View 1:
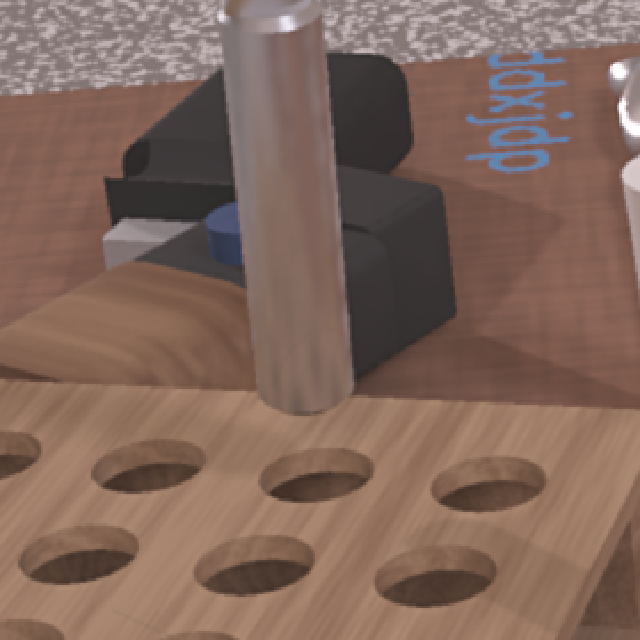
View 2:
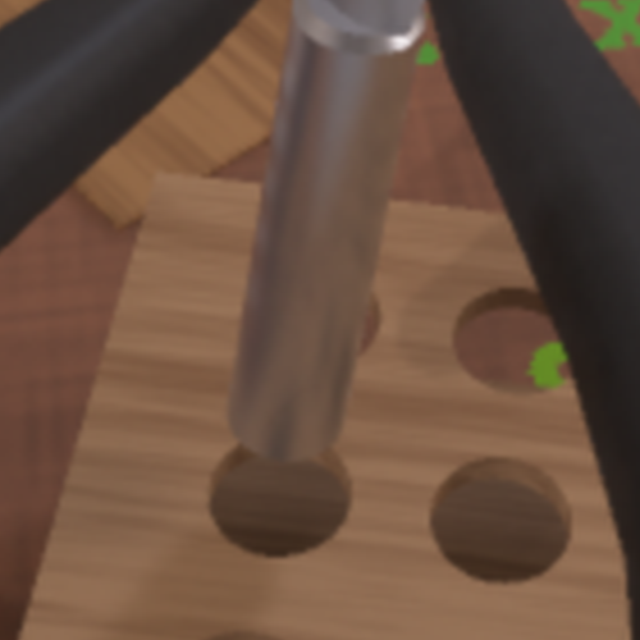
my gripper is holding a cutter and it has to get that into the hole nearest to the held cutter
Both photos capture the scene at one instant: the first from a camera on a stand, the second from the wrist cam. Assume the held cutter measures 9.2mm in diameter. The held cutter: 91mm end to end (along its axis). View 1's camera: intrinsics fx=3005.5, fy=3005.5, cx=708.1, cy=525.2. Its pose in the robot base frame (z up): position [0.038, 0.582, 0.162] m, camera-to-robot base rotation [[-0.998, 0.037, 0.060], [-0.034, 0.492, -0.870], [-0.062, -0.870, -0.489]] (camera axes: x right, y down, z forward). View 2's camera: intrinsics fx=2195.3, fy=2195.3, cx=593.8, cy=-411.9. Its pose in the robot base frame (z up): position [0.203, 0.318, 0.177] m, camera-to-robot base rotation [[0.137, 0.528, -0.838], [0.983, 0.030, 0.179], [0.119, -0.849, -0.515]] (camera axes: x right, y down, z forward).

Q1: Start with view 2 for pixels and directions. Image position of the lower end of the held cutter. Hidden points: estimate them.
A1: (284, 420)

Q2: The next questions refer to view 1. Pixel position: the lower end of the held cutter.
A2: (306, 395)

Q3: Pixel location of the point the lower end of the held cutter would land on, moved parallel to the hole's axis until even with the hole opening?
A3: (317, 474)

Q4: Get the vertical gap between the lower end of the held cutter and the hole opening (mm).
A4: 9 mm

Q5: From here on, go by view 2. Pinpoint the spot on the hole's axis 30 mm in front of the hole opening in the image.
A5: (299, 225)

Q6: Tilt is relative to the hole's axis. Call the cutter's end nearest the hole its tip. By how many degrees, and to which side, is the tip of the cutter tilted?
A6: 4° to the left

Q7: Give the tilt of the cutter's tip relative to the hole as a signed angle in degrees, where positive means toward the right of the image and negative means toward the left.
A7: -4°

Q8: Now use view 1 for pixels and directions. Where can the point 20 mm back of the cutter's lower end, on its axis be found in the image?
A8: (288, 210)

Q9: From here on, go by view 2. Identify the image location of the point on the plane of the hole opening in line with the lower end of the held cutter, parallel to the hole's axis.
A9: (279, 491)

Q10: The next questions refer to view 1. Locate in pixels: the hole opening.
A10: (316, 474)

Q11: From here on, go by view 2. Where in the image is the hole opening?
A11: (280, 492)

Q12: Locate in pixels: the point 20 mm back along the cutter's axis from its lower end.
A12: (319, 226)

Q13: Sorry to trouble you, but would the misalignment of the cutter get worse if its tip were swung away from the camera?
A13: No

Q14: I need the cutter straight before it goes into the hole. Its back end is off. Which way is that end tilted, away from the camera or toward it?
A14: Away from the camera.

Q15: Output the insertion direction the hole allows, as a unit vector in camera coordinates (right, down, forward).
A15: [-0.12, 0.85, 0.51]

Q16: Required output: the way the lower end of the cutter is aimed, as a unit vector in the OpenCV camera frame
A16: [-0.19, 0.87, 0.45]

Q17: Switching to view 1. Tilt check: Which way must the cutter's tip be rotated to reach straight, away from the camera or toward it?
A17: The tip must be rotated 5° toward the camera.
